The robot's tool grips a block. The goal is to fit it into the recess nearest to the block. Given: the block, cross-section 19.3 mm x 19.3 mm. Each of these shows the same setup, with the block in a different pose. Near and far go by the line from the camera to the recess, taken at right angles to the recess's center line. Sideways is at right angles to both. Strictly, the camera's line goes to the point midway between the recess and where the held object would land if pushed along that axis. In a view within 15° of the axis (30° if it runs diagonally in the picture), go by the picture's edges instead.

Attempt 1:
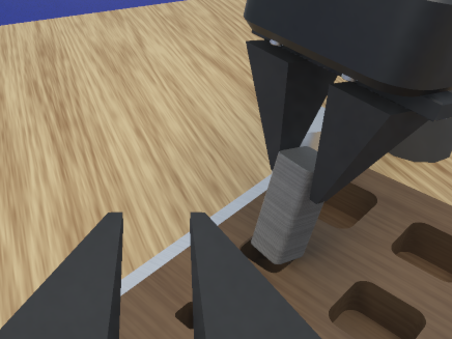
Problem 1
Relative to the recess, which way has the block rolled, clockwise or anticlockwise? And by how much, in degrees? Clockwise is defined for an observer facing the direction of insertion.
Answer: 12.3 degrees clockwise

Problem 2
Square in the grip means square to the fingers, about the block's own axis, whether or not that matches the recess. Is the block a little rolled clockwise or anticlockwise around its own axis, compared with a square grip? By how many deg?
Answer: 0.2 degrees clockwise

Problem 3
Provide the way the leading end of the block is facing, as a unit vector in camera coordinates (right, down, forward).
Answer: [-0.13, 0.81, 0.57]

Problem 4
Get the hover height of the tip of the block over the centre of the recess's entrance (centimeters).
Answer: 0.29

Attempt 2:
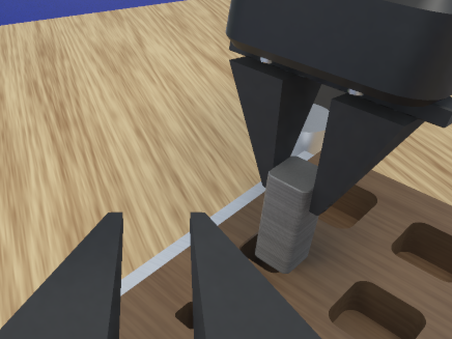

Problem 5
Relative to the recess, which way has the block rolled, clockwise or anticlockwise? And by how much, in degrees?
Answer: 0.0 degrees

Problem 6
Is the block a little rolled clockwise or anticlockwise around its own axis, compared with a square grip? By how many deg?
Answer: 0.0 degrees

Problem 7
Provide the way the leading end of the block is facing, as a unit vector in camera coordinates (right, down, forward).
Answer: [0.03, 0.73, 0.68]

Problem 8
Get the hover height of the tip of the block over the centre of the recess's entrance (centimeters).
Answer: 0.01

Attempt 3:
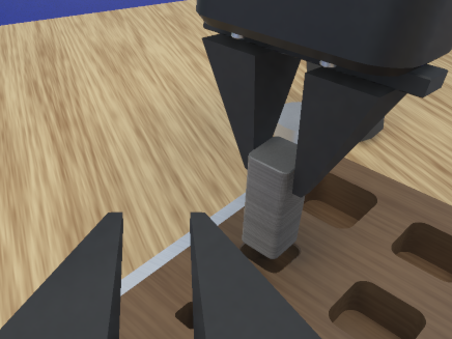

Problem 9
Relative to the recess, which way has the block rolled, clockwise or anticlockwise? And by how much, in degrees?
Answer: 0.0 degrees

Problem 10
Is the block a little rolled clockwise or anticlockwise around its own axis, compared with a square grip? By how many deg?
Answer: 0.0 degrees

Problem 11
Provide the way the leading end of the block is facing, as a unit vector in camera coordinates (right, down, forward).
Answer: [0.07, 0.72, 0.69]

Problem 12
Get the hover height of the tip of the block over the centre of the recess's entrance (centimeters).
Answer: 1.03

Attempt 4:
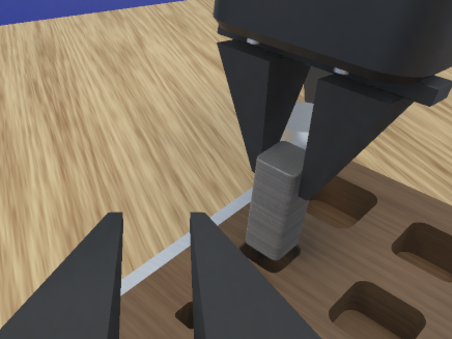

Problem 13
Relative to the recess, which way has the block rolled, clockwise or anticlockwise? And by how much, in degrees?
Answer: 0.0 degrees

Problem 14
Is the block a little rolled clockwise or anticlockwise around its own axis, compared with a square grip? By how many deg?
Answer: 0.0 degrees

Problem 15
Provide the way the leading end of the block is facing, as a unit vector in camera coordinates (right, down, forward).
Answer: [0.03, 0.73, 0.68]

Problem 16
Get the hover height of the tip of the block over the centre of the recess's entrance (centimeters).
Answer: 0.55

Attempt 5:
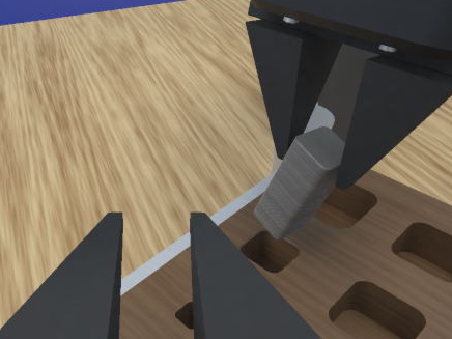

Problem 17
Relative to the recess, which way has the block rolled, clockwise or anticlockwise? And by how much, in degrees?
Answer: 10.5 degrees clockwise

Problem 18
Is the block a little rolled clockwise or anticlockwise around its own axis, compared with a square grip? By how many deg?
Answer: 10.3 degrees clockwise

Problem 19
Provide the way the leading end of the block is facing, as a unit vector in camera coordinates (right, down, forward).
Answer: [-0.17, 0.58, 0.80]

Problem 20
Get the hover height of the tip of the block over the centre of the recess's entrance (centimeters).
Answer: 1.45

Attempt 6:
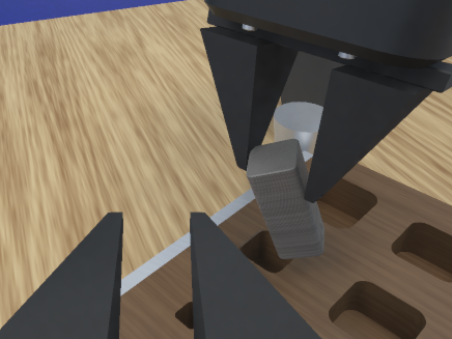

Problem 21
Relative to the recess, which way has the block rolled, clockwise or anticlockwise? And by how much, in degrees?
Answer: 31.9 degrees anticlockwise

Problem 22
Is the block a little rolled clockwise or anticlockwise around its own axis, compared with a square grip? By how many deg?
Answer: 30.9 degrees anticlockwise

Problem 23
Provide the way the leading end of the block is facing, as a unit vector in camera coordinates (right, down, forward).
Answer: [0.42, 0.70, 0.59]

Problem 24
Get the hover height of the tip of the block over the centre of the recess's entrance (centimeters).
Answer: 1.59

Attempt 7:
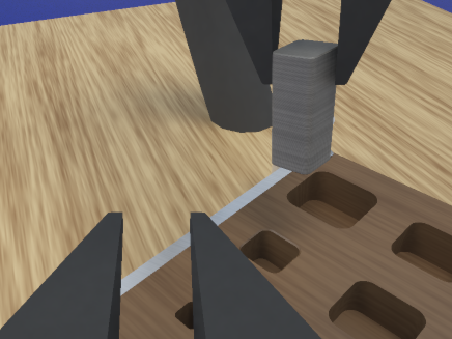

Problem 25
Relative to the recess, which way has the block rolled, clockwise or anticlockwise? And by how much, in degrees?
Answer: 0.5 degrees clockwise

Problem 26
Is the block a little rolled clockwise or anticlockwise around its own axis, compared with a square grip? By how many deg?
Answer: 24.9 degrees clockwise

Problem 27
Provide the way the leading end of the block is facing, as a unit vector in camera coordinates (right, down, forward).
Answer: [0.14, 0.81, 0.57]

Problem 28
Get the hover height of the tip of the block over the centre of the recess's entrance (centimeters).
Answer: 4.31

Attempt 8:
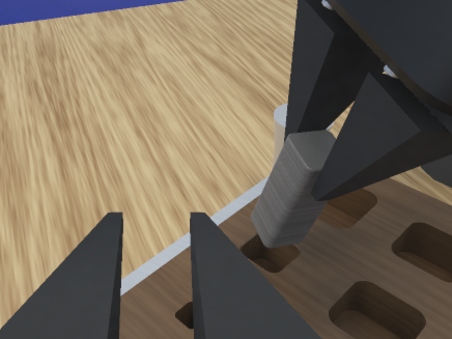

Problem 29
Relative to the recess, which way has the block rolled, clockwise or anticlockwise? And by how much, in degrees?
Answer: 26.5 degrees clockwise

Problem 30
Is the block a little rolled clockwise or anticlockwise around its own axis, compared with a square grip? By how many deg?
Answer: 0.0 degrees

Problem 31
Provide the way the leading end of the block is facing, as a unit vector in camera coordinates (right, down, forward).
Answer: [-0.13, 0.61, 0.78]

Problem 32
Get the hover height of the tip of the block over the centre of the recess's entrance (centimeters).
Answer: 1.99
